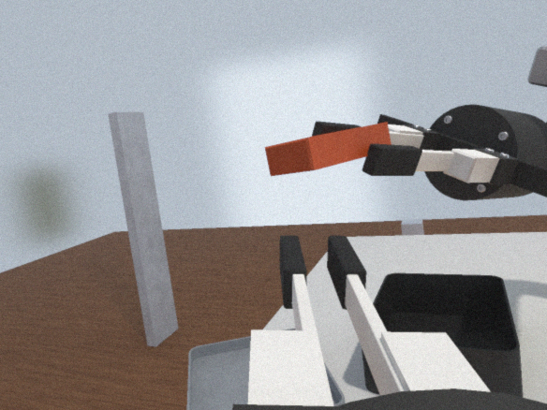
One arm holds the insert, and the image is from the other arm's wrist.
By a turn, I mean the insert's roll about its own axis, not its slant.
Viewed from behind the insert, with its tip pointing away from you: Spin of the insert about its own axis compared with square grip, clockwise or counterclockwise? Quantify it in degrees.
26° clockwise
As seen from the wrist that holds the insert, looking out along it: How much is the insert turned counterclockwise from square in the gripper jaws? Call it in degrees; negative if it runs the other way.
-26
